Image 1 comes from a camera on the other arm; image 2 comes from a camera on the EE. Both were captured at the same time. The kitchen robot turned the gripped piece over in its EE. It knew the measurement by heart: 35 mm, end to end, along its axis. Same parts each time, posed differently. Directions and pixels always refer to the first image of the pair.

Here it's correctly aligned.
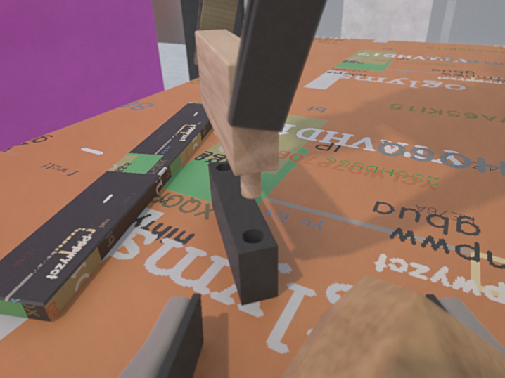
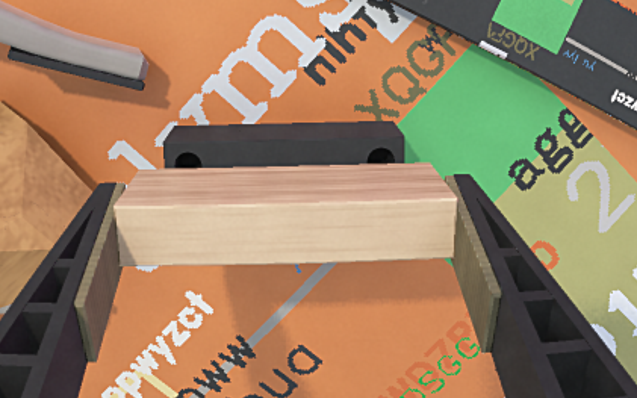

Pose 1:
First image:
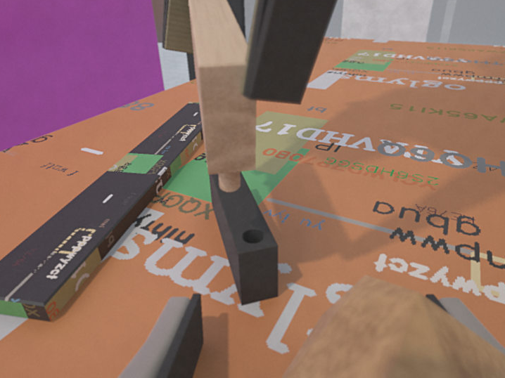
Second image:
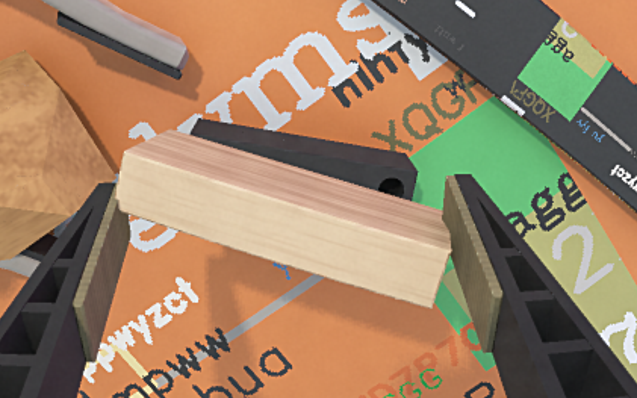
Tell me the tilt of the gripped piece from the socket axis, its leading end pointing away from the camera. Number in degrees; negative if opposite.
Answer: +11

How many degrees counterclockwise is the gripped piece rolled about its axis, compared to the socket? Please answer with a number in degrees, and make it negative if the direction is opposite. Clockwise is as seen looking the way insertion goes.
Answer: -5

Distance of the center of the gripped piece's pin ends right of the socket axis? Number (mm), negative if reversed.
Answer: -3.7

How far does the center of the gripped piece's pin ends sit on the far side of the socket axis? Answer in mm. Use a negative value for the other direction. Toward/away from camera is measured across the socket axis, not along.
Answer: -0.5
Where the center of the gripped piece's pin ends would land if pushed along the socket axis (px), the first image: (225, 198)
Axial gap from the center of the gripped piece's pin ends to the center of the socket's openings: 21.0 mm
